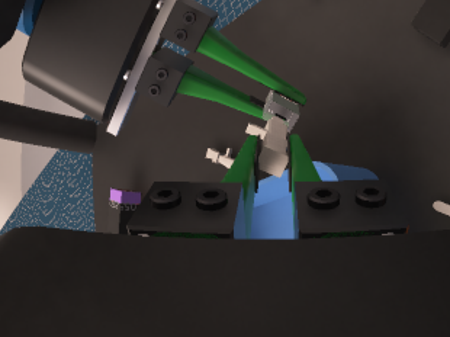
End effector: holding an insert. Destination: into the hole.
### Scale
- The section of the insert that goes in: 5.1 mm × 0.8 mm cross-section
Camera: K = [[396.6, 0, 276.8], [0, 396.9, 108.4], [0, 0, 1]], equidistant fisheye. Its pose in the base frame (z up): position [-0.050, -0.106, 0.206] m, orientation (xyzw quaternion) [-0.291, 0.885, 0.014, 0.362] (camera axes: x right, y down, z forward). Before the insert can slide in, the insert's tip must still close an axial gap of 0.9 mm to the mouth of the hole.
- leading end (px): (278, 117)
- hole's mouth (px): (280, 117)
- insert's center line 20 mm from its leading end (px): (276, 132)
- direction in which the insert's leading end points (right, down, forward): [0.04, -0.25, 0.97]
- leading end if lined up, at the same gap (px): (280, 117)
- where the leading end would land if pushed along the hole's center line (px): (278, 117)
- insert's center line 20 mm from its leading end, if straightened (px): (277, 133)

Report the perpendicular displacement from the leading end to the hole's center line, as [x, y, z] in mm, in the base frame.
[-0.6, -0.6, -0.7]

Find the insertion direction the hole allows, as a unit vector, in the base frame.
[0.74, 0.00, -0.67]

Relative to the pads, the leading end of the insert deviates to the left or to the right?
right

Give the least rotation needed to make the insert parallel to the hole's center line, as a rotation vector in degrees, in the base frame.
[0, -2, 0]

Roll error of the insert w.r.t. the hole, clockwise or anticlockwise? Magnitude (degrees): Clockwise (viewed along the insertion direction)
Hard to tell from this view: somewhere between 16° clockwise and 13° anticlockwise. I'd look again from closer, or from another side.

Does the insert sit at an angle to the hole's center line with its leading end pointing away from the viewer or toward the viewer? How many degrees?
away, 1°

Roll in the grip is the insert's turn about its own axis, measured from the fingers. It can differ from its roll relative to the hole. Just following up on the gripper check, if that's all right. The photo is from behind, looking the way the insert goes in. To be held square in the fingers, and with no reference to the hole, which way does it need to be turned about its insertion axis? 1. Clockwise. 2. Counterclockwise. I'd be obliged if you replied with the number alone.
2

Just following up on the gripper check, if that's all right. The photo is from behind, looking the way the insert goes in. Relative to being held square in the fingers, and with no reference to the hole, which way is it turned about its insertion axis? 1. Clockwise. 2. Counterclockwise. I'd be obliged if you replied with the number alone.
1

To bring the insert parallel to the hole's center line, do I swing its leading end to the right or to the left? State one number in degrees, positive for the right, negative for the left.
-1
